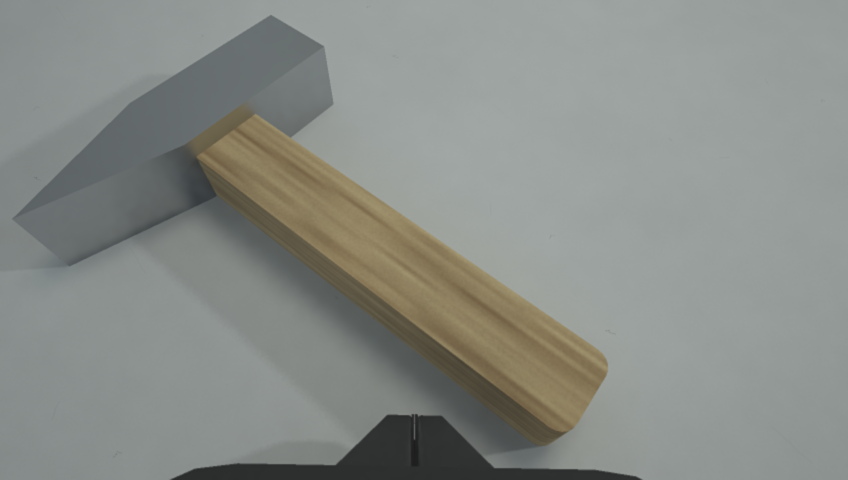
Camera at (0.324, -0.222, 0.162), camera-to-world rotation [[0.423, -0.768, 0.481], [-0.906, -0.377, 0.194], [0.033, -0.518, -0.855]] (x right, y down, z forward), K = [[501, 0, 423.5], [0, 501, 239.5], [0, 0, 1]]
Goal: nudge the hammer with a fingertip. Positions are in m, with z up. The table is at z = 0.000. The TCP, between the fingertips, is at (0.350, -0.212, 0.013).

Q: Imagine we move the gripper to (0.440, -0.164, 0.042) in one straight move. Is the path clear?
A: No
